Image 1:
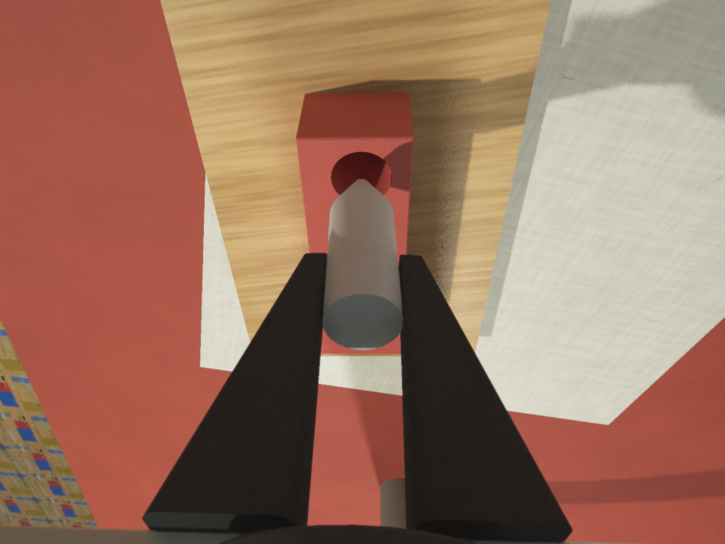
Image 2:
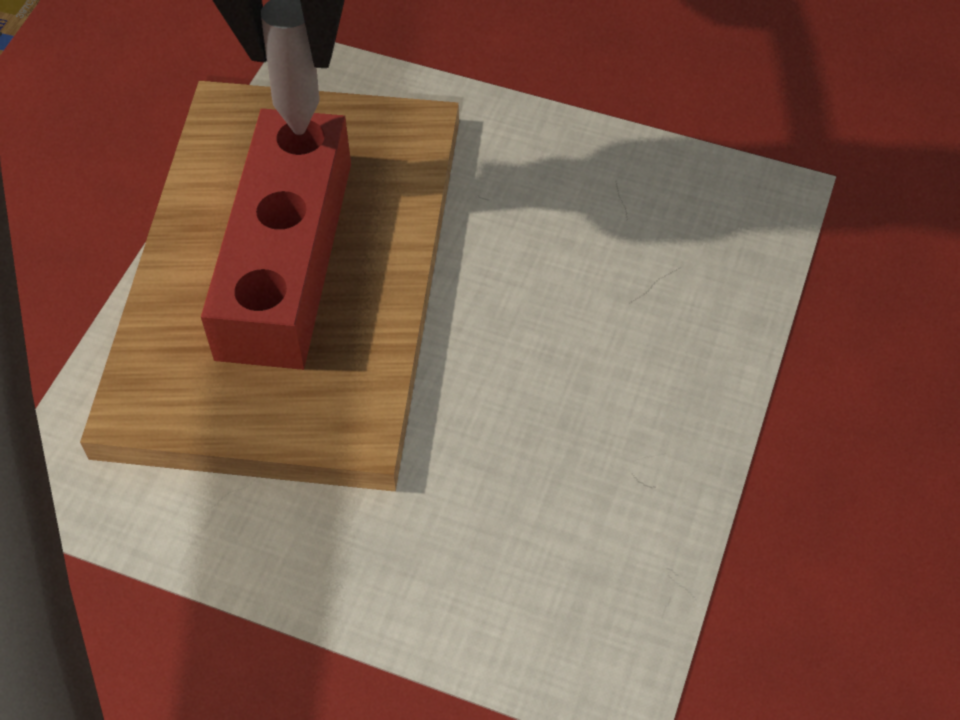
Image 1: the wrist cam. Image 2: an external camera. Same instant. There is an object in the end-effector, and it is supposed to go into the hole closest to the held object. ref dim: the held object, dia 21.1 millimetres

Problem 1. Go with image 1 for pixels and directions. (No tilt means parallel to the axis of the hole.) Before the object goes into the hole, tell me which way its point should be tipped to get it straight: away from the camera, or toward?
Toward
